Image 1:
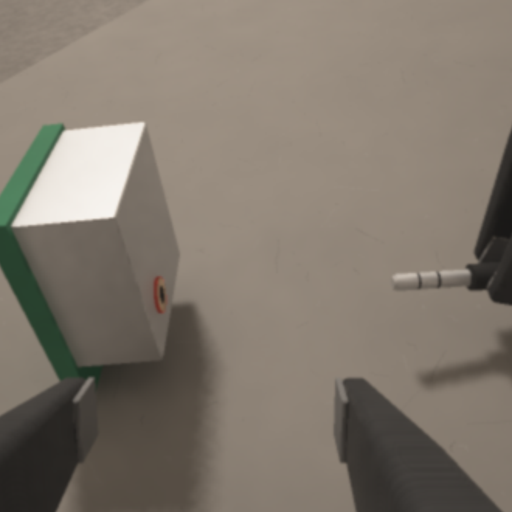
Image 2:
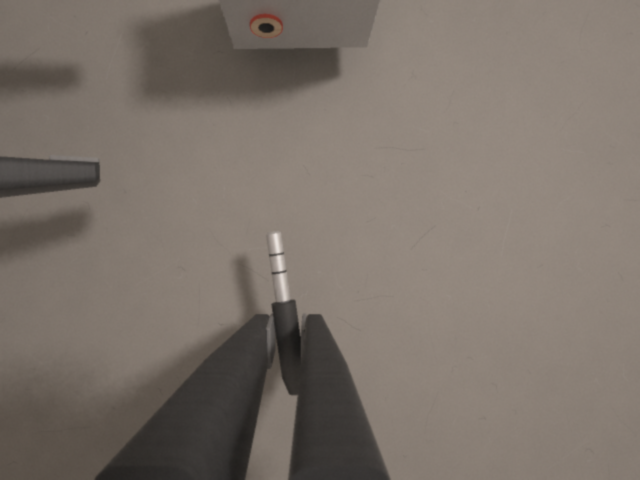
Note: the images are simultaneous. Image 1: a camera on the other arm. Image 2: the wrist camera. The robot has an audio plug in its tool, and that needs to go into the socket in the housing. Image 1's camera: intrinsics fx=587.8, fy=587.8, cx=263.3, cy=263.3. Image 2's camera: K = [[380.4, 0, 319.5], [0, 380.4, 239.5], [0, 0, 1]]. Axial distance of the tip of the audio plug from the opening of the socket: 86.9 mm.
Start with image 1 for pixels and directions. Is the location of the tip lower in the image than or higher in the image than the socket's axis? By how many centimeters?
0.31 cm lower
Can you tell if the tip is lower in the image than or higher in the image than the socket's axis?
lower
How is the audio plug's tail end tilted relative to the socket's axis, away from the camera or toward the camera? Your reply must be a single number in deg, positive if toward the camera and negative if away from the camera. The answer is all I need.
-9
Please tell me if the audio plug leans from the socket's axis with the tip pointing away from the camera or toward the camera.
toward
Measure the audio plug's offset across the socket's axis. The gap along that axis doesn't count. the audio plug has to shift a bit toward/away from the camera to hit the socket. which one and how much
toward, 2.7 mm
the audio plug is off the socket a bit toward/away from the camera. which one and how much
away, 2.7 mm
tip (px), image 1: [392, 282]
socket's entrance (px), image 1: [162, 294]
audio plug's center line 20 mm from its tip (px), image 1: [444, 279]
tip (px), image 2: [273, 231]
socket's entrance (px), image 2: [266, 28]
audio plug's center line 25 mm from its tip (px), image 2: [281, 290]
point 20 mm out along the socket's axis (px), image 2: [267, 73]
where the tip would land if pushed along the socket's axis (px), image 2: [267, 33]
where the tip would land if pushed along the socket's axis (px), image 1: [164, 302]
